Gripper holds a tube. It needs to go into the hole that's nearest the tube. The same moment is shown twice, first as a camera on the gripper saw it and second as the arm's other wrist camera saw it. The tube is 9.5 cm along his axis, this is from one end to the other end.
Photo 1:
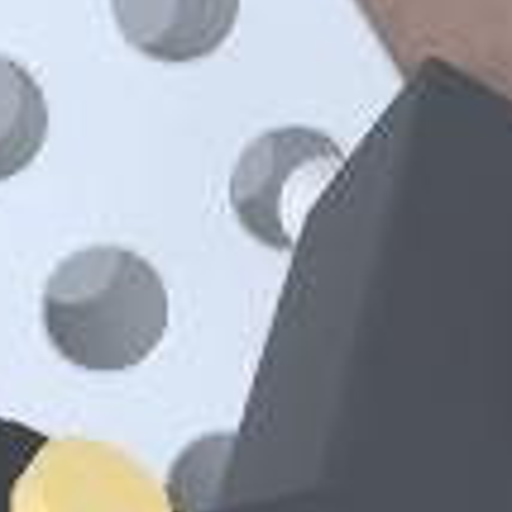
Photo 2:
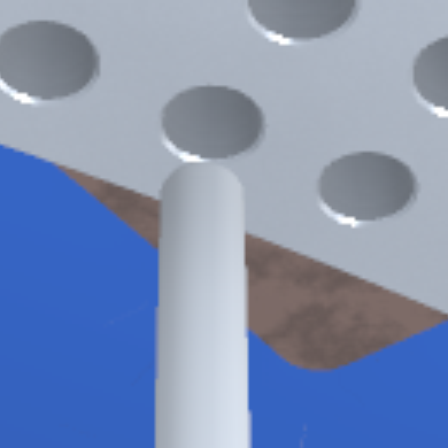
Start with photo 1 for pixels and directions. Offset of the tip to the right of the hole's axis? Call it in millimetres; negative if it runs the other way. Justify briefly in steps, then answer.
Tip at (328, 205), hole at (296, 189)
Gap along the axis ≈ 10.6 mm
Pushed straight in, it lands at (304, 194)
Its miss has a component of 7.6 px to the right
Scale that way ≈ 10.96 px/mm
Offset = 7.6 / 10.96 = 0.7 mm
=> 0.7
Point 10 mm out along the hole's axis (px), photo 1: (318, 200)
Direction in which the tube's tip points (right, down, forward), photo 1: [-0.31, 0.02, 0.95]
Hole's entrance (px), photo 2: (211, 126)
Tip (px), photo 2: (202, 188)
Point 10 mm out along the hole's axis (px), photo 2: (209, 184)
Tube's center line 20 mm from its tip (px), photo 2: (202, 323)
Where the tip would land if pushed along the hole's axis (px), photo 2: (204, 126)
